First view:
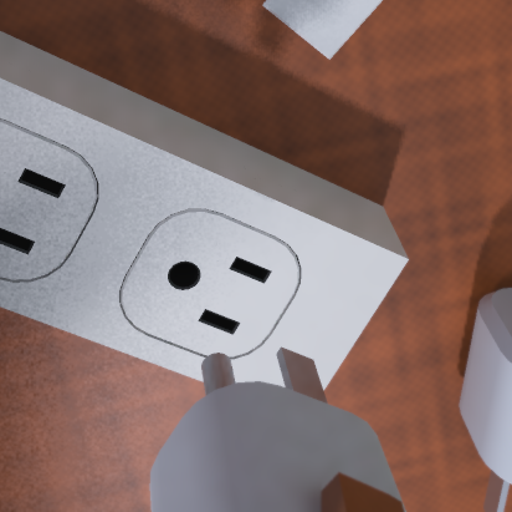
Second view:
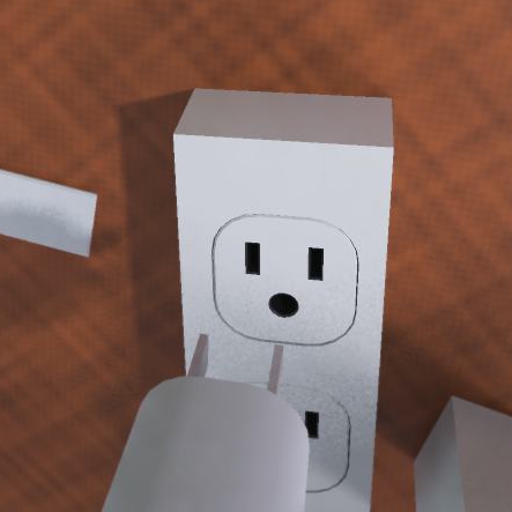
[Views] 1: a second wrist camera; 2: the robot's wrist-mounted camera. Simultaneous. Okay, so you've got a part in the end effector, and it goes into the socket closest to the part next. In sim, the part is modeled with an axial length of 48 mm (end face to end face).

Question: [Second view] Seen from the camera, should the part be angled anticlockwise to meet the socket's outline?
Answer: Yes
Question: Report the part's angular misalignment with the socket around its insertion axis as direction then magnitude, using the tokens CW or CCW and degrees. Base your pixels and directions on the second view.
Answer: CW 2
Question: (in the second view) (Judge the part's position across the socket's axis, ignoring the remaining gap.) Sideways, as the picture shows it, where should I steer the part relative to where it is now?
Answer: Further right
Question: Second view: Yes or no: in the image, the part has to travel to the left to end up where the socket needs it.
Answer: No
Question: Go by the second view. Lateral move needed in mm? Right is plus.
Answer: 4.8 mm
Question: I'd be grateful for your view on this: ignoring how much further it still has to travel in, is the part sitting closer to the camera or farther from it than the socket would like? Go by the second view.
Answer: closer
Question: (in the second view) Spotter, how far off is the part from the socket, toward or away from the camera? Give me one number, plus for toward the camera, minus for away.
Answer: +1.4 mm
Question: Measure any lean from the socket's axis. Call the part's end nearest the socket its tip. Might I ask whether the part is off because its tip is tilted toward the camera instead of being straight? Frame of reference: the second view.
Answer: No
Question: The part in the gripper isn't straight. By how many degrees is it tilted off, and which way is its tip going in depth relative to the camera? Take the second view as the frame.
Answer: 3°, tip away from the camera
